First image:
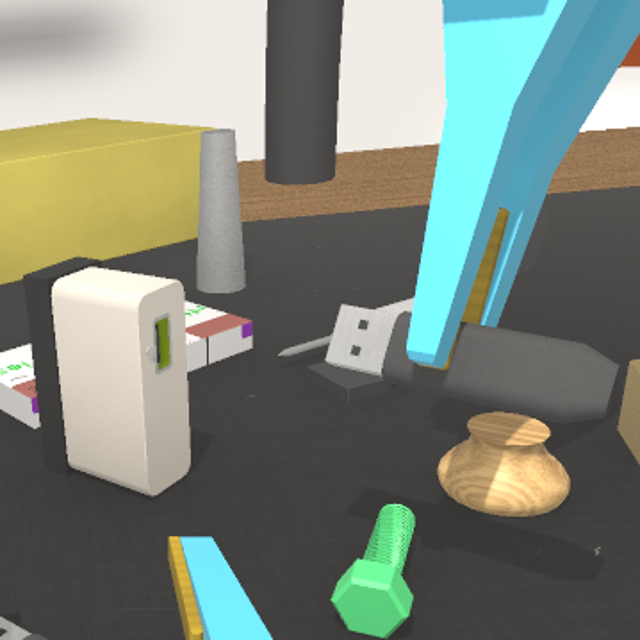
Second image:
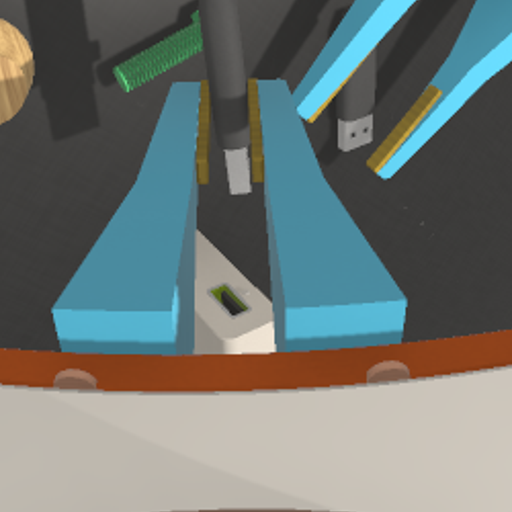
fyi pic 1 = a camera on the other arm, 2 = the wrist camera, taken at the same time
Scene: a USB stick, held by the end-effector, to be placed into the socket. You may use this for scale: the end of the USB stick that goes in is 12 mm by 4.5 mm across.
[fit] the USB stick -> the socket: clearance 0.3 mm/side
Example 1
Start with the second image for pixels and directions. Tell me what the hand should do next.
Swing the USB stick's tail end 3° right, pivoting on its leading end. Roll it 30° counterclockwise, as seen from its tail end. Shift the USB stick 5.0 mm left and 9.0 mm away from the camera. Then push it straight in.
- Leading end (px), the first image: (336, 334)
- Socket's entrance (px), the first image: (162, 343)
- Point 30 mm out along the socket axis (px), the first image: (271, 367)
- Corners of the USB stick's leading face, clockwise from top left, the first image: (341, 303), (348, 308), (331, 365), (324, 360)
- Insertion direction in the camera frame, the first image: [-0.75, -0.21, 0.63]
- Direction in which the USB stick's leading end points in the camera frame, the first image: [-0.78, -0.23, 0.58]
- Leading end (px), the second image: (240, 180)
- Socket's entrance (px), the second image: (229, 300)
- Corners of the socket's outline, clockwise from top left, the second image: (209, 291), (225, 284), (249, 309), (233, 316)
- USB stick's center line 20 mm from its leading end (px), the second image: (230, 103)
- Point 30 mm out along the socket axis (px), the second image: (221, 212)
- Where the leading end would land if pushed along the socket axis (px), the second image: (249, 320)
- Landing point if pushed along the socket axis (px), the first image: (160, 303)

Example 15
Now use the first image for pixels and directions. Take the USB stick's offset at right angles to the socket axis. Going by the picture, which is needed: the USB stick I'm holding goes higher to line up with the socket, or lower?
lower

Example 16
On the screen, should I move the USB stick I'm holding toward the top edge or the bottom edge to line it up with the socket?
bottom
